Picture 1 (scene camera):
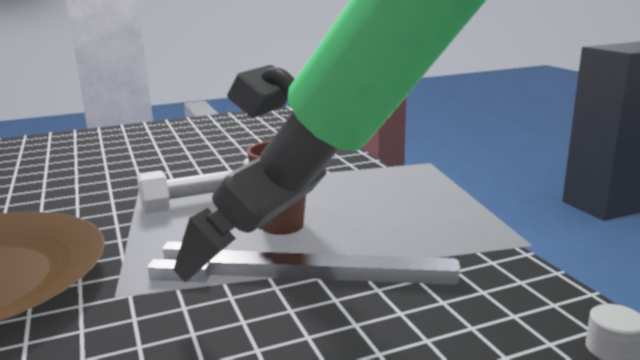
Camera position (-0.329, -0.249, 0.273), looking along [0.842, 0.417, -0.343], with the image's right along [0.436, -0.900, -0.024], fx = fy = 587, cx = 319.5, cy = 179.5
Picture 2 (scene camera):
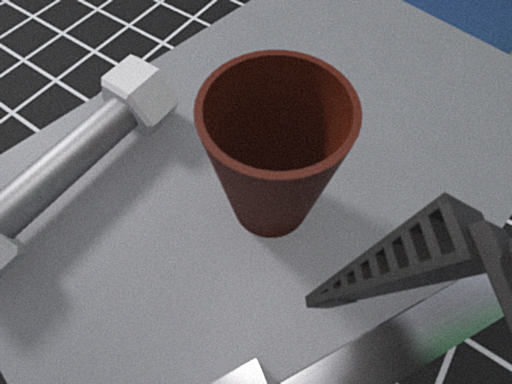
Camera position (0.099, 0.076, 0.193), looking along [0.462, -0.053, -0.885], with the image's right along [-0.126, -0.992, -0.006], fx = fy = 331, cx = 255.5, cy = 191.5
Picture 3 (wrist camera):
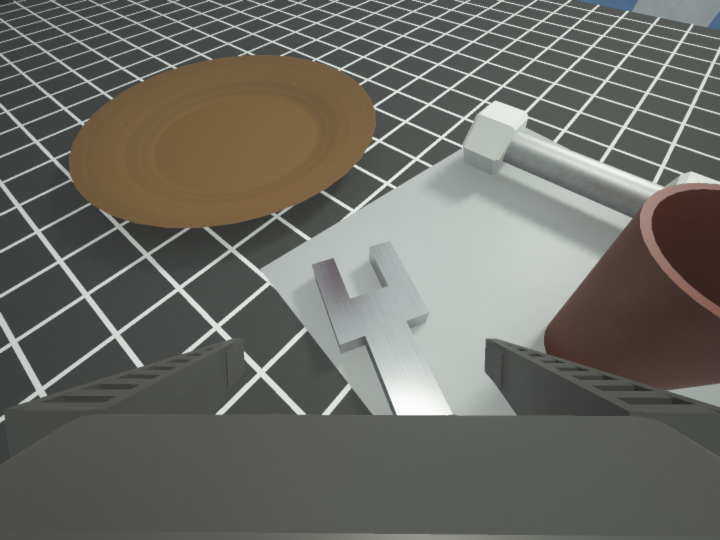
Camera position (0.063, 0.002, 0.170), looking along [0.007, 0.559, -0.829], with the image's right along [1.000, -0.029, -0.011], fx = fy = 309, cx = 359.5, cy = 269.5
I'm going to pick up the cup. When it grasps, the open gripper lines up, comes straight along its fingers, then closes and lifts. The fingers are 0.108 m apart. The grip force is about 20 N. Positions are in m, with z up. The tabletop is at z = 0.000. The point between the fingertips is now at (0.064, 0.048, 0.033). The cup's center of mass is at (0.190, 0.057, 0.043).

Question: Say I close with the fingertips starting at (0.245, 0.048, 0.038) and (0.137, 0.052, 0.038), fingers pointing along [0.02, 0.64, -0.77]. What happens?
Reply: It's held firmly, and lifts cleanly.
